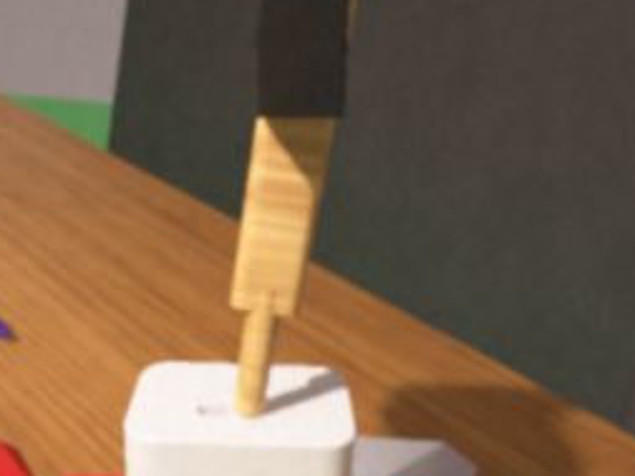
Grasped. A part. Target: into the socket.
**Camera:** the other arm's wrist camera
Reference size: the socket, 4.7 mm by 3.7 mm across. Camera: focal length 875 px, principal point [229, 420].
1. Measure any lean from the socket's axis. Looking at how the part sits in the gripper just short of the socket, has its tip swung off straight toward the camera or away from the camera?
Its tip has swung 4° toward the camera.
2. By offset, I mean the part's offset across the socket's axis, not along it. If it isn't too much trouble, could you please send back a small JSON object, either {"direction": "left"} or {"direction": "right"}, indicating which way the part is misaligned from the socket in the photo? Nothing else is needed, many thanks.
{"direction": "right"}
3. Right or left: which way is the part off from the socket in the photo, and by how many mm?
Right, 4.9 mm
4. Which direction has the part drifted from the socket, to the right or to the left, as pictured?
It has drifted to the right.
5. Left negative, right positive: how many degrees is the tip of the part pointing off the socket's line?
-7°
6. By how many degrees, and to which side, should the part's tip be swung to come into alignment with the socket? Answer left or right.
7 degrees, right
